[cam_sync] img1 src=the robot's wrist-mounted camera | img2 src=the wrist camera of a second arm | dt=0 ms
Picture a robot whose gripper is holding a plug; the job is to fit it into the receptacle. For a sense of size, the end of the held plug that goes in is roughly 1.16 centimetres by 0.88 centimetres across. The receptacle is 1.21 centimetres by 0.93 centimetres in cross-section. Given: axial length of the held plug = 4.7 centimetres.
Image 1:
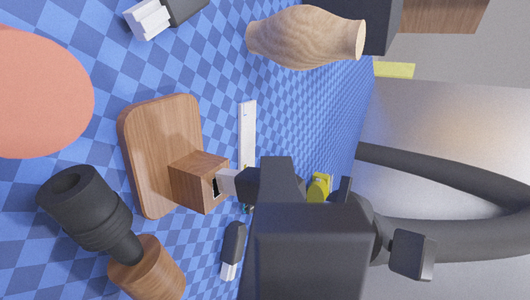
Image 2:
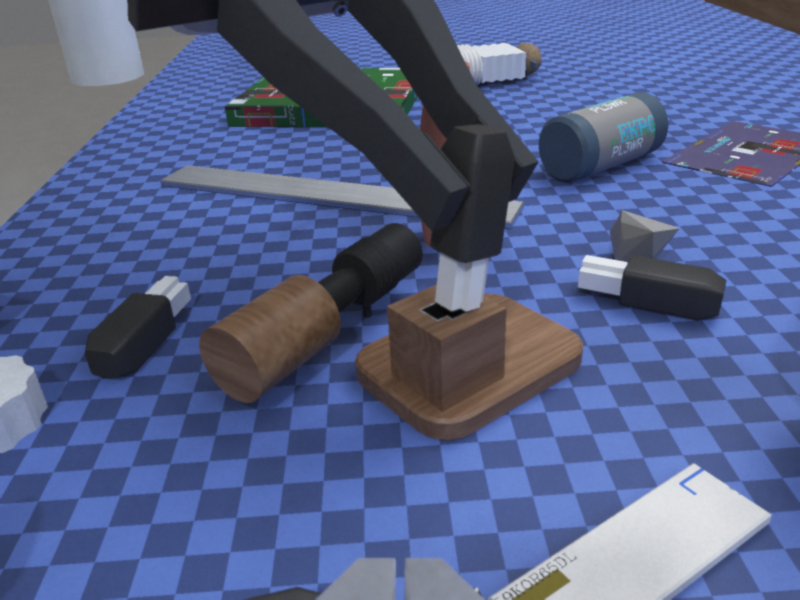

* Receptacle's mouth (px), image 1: [217, 186]
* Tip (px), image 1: [220, 180]
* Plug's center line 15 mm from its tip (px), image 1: [243, 184]
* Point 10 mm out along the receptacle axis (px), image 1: [232, 191]
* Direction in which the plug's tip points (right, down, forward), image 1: [-0.85, -0.06, 0.52]
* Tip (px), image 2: [458, 302]
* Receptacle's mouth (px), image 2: [446, 307]
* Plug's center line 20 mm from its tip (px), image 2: [467, 232]
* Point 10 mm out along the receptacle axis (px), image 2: [445, 274]
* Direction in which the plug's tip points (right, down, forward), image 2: [-0.08, 0.90, 0.42]
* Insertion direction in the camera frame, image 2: [0.05, 0.86, 0.51]
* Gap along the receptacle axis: 1.0 mm
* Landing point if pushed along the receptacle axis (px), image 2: [458, 305]
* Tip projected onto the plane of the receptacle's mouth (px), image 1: [219, 179]

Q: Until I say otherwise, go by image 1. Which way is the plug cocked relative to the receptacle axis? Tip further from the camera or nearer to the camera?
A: Further

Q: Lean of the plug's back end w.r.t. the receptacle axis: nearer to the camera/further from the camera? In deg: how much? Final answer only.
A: 6° nearer

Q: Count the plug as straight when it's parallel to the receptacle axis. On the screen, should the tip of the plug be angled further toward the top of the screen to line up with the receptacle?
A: Yes

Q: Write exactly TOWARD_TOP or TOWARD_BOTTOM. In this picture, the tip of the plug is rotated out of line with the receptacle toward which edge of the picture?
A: TOWARD_BOTTOM

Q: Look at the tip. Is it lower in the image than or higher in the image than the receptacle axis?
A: Higher

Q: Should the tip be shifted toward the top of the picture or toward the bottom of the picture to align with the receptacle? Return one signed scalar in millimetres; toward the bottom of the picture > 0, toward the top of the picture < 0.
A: 3.5

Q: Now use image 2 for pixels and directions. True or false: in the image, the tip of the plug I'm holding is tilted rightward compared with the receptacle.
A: False

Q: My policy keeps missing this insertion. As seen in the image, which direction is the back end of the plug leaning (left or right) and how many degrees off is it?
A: Right, 7 degrees
